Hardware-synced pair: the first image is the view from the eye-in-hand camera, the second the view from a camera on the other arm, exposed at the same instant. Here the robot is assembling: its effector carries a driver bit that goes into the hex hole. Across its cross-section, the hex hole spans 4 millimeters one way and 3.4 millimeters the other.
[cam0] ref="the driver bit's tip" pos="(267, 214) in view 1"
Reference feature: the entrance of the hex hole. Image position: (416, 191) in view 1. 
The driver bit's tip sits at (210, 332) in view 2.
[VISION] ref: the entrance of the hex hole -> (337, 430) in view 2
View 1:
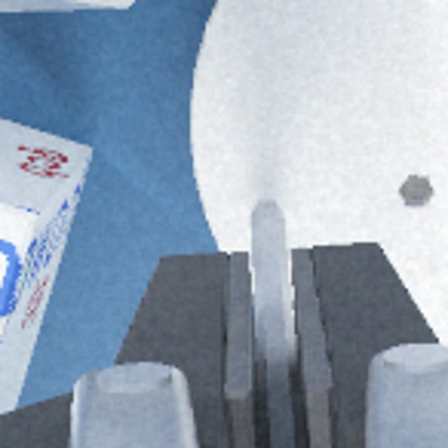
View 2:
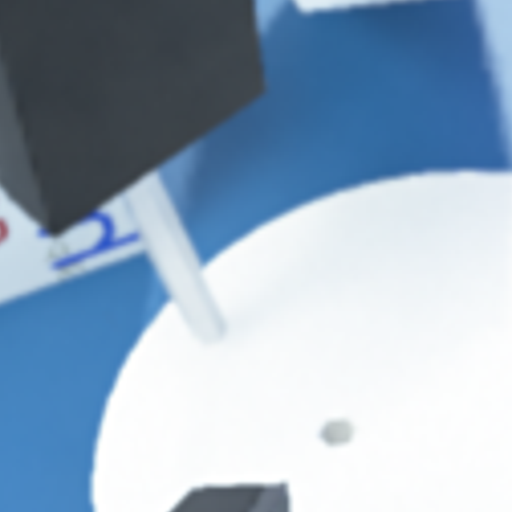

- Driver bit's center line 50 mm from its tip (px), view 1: (280, 418)
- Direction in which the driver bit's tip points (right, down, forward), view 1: [-0.04, -0.32, 0.95]
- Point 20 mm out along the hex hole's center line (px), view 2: (304, 294)
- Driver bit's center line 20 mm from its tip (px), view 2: (153, 216)
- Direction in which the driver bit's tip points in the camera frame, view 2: [0.06, 0.46, 0.88]
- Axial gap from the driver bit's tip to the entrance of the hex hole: 2 mm
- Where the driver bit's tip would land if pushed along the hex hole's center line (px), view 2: (213, 341)
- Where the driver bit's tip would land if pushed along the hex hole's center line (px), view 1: (267, 211)
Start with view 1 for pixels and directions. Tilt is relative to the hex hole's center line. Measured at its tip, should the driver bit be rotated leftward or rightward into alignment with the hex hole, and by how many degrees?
Rightward, 4°
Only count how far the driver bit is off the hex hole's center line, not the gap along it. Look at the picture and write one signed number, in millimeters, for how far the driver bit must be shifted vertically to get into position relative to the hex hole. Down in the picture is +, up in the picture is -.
-2 mm
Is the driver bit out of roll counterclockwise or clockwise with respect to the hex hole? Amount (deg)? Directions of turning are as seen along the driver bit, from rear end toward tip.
Counterclockwise, 8 degrees
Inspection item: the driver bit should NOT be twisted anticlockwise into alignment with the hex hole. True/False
True
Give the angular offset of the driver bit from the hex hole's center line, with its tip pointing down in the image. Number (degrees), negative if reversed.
-7
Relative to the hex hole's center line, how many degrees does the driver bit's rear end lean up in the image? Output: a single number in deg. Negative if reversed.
-7
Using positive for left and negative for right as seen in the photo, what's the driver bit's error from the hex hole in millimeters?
+16 mm
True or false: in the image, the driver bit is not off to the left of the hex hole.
False
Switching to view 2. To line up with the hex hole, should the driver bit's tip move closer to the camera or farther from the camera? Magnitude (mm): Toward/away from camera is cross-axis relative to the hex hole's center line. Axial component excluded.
Closer, 14 mm
